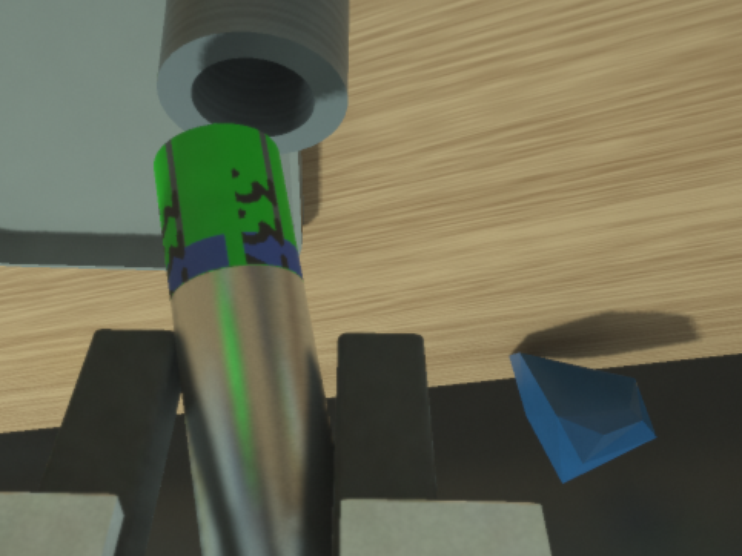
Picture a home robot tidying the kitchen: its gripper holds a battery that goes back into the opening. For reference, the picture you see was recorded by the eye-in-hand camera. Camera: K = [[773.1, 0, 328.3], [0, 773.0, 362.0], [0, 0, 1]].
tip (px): (217, 161)
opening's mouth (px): (253, 100)
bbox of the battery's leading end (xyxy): [153, 121, 279, 196]
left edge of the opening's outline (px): (190, 93)
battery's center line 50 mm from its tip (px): (262, 451)
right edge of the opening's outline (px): (314, 107)
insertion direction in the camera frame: [0.02, -0.95, 0.32]
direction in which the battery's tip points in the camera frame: [-0.18, -0.93, 0.33]
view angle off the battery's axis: 55°
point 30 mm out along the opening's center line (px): (243, 253)
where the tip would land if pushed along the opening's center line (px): (223, 89)
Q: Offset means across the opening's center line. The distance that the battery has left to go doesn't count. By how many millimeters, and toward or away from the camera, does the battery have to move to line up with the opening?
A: 2.1 mm away from the camera.
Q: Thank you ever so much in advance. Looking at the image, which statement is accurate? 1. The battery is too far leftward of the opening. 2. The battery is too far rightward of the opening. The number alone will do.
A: 1
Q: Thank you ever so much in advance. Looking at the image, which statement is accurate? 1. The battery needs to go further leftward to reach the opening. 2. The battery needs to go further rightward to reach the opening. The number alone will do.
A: 2
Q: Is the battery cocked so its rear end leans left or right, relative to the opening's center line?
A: right
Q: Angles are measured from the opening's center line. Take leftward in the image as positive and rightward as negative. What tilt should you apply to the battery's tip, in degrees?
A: -11°
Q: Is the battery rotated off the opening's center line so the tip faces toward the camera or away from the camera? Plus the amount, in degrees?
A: away, 2°
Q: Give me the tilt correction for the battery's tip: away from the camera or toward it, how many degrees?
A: Toward the camera, 2°
